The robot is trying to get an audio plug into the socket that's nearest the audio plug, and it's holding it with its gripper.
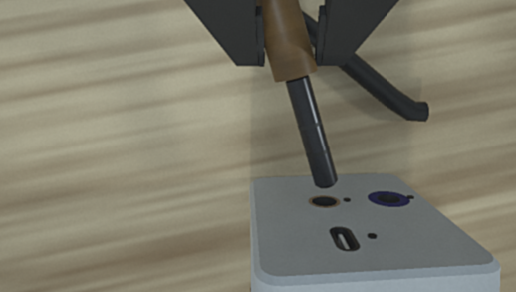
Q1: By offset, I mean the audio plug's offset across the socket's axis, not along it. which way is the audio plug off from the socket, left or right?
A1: right
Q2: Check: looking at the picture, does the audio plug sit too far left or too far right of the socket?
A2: Too far right
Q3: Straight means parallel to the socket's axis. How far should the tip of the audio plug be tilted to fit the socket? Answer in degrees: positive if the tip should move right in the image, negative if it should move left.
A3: -15°
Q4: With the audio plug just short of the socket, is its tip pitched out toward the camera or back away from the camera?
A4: Back away from the camera
